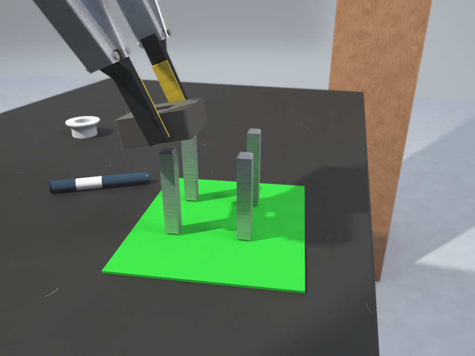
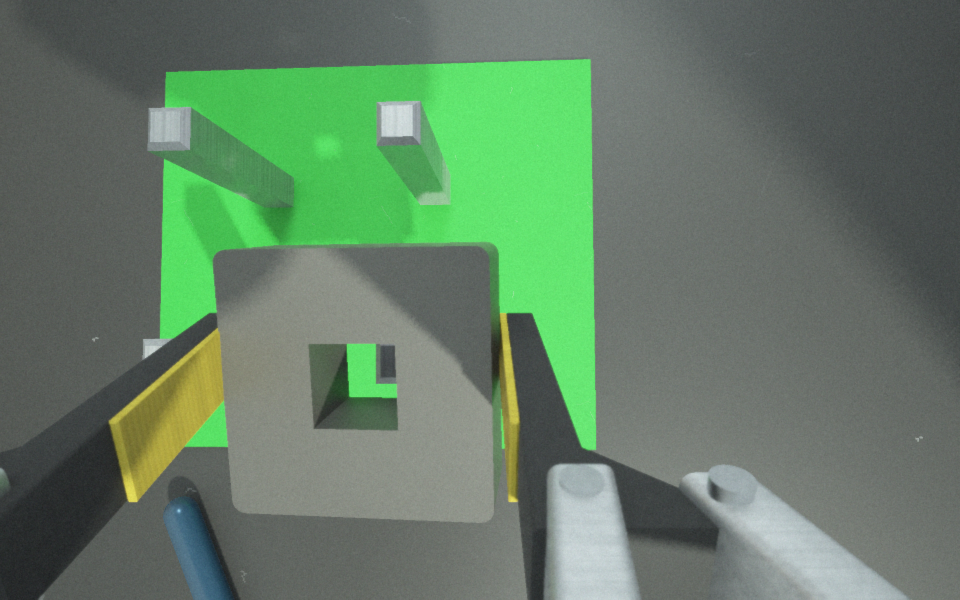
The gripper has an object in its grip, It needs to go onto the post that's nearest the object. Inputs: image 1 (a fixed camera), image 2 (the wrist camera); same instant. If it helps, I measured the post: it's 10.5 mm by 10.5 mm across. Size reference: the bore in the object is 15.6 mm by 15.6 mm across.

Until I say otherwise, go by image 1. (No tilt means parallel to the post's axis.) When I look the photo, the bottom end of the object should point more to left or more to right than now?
left
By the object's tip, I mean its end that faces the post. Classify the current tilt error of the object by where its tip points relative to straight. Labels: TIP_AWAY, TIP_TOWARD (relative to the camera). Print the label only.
TIP_TOWARD
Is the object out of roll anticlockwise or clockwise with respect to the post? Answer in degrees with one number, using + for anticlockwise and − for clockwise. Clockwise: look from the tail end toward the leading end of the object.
0
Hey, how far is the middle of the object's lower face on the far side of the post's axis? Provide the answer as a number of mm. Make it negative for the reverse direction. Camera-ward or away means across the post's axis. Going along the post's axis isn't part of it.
0.2
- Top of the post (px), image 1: [167, 149]
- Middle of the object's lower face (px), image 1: [167, 134]
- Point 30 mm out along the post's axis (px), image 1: [164, 108]
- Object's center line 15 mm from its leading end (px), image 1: [162, 113]
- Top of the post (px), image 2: [396, 361]
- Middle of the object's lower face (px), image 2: [383, 361]
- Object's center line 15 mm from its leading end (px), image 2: [360, 381]
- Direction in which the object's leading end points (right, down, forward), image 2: [0.12, -0.14, 0.98]
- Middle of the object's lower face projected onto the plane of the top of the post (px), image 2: [394, 358]
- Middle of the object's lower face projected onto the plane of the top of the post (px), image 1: [168, 149]
